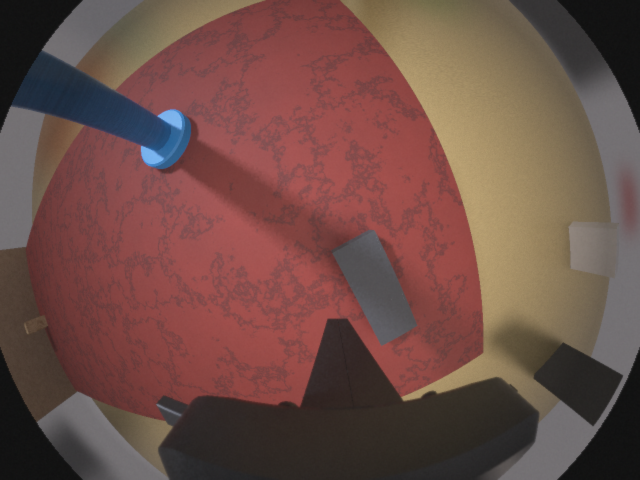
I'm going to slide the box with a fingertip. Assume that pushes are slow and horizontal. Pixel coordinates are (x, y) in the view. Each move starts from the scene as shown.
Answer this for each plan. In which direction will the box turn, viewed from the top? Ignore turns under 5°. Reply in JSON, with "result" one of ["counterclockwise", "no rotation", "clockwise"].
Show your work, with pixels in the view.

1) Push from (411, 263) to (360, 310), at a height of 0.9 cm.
Center of mass: (376, 290)
Looking along the push, its line passes 0.8 cm left of the center of mass.
Pushing on the left turns it clockwise.
Answer: {"result": "clockwise"}

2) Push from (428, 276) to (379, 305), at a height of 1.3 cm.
Center of mass: (376, 290)
Looking along the push, its line passes 1.9 cm left of the center of mass.
Pushing on the left turns it clockwise.
Answer: {"result": "clockwise"}
